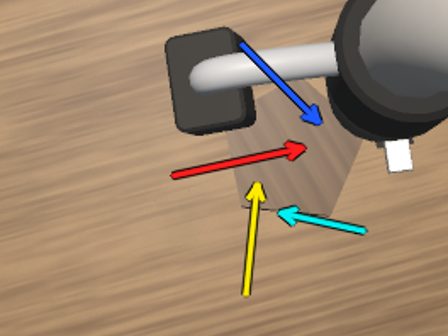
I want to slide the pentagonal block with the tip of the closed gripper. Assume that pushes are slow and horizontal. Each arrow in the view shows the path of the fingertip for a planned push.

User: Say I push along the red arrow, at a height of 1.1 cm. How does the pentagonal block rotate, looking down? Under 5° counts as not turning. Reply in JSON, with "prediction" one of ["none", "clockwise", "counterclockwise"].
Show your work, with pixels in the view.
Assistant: The push goes from (173, 175) to (302, 148).
In the view, it goes mostly right.
The center of mass is at (291, 151).
The push's line passes through the center of mass.
Pushing right, through the center of mass, slides it with almost no turn.
Answer: {"prediction": "none"}
